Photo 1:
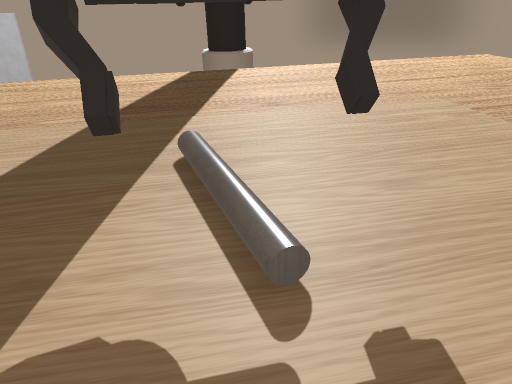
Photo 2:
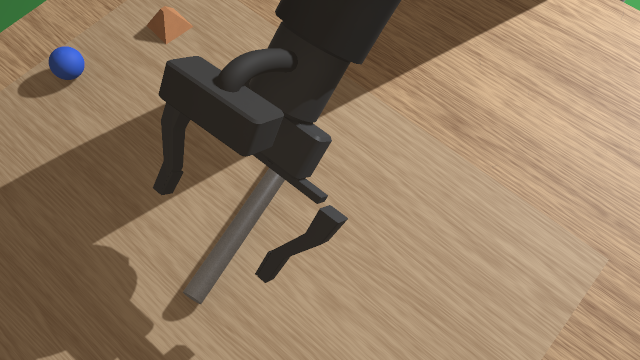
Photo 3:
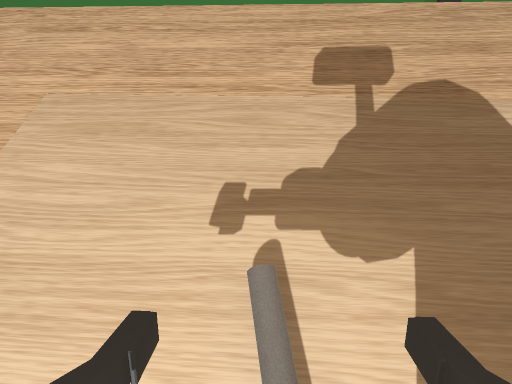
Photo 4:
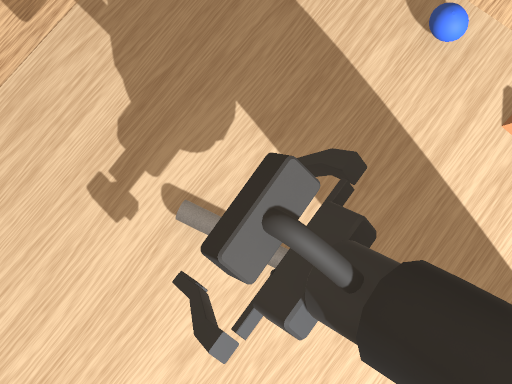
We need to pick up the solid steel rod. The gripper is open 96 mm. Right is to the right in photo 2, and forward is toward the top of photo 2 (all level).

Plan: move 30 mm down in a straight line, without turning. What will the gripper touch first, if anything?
Nothing
